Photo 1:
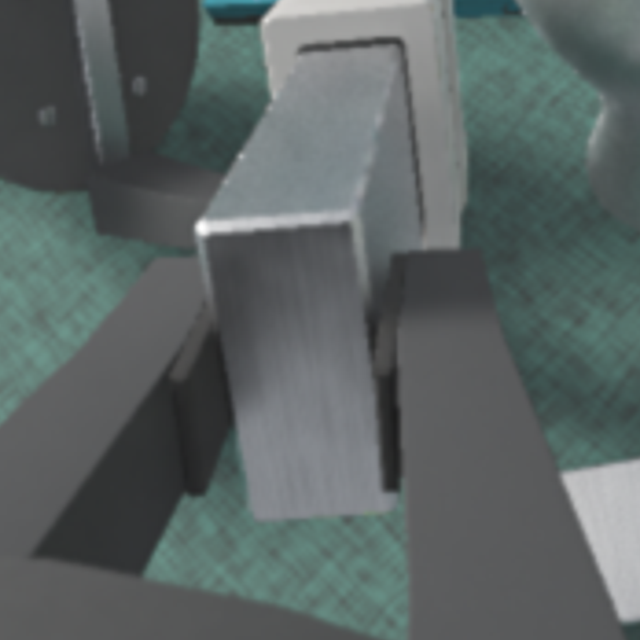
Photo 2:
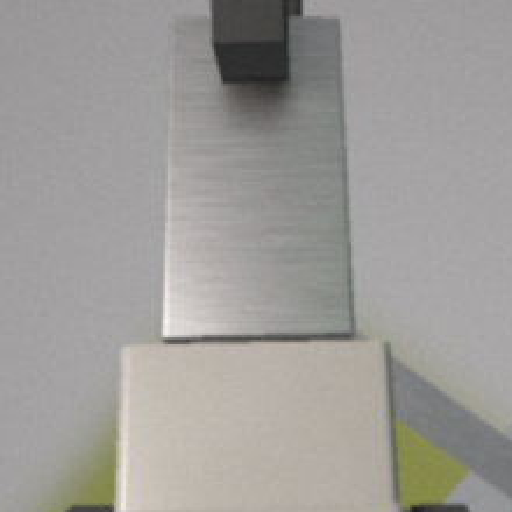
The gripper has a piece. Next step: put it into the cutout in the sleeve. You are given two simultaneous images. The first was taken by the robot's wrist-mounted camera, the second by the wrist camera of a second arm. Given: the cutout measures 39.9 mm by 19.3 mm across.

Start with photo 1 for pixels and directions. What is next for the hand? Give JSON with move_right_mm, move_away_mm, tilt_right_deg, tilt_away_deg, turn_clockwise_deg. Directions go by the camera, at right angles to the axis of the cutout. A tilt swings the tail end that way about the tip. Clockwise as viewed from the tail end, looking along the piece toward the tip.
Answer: {"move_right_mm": -0.1, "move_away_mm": 0.2, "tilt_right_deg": 0, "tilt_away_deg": 0, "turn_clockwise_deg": 0}

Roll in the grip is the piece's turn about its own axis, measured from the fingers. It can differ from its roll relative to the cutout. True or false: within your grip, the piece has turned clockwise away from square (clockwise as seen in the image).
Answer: False

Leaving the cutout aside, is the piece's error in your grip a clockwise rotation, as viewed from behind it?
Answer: No
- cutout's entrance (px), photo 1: [363, 148]
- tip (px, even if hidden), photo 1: [362, 153]
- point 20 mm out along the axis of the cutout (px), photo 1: [353, 186]
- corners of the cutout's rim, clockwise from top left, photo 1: [295, 44], [404, 34], [428, 245], [325, 254]
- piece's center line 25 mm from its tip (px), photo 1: [348, 203]
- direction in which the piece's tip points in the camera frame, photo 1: [0.02, -0.35, 0.94]
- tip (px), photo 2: [262, 356]
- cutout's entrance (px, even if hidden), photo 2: [263, 371]
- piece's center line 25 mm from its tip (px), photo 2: [261, 250]
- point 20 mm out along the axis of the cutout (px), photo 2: [262, 285]
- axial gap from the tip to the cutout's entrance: 3 mm
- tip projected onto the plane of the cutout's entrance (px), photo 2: [262, 372]
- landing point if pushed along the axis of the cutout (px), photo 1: [364, 147]

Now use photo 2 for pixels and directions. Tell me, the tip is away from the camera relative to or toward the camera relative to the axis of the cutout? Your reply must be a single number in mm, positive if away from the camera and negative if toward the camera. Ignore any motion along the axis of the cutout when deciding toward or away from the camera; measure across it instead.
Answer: 0
